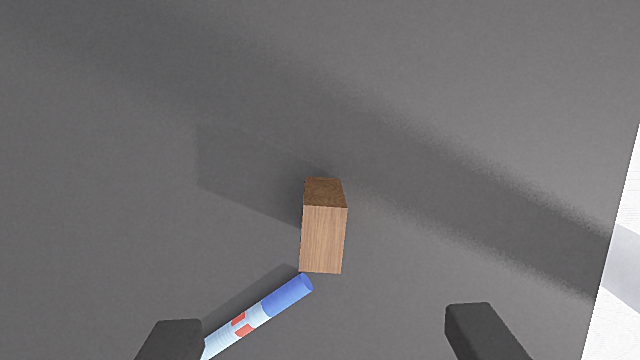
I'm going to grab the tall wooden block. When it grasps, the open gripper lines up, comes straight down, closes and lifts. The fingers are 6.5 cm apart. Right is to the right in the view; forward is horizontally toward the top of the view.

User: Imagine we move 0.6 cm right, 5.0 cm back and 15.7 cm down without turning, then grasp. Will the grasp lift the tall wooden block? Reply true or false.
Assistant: true

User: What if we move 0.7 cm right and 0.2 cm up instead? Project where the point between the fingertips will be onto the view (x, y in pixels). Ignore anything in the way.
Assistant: [350, 329]

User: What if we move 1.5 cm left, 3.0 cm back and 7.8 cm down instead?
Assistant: [288, 272]

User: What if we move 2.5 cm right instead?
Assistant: [415, 322]
